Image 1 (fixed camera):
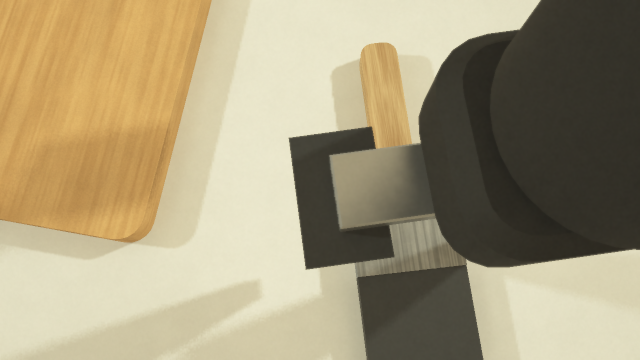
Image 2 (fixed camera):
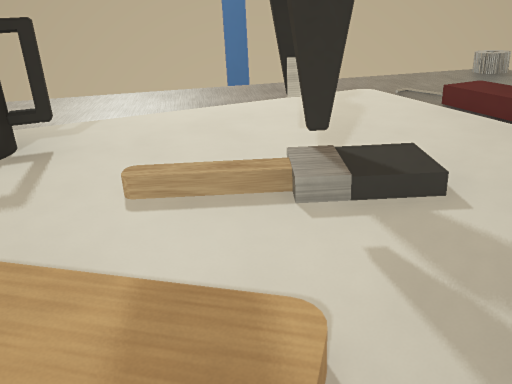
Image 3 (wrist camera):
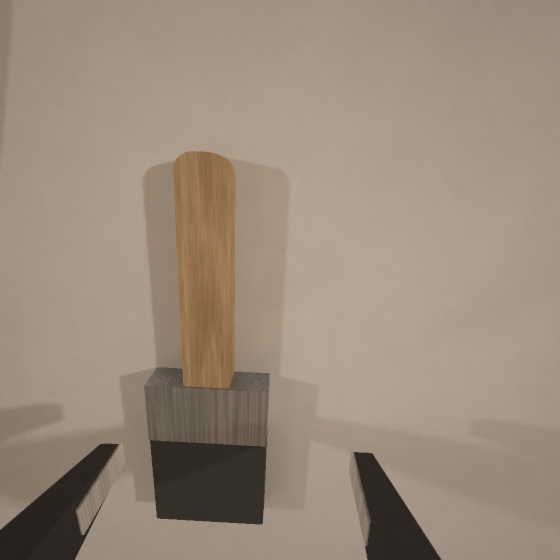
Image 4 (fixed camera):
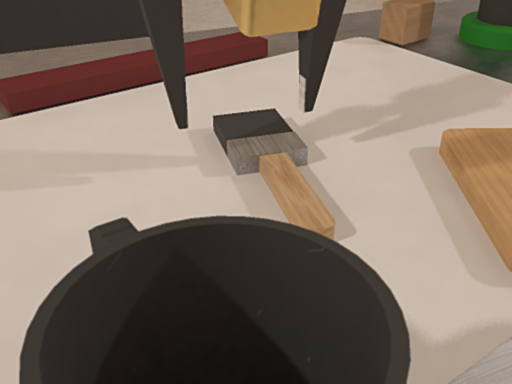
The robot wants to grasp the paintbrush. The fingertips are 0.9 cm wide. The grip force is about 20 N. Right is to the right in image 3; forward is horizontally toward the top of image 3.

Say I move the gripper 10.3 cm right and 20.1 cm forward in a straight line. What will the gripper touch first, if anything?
The mug
